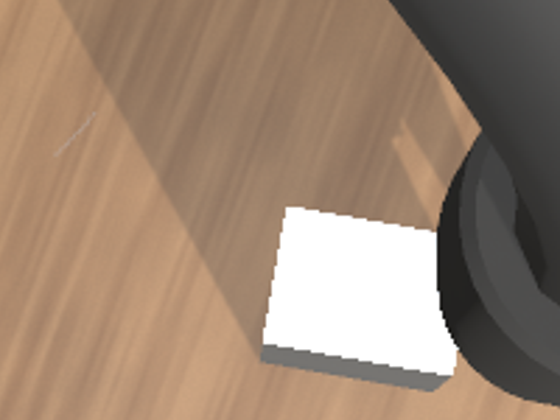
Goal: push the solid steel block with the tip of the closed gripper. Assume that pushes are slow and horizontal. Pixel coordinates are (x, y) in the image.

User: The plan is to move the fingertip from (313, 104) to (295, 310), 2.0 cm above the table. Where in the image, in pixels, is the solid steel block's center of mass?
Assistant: (363, 303)

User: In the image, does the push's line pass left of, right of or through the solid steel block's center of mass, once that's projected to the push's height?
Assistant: Left of it

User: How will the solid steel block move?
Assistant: It slides, and turns counterclockwise by about 65° (seen from above).
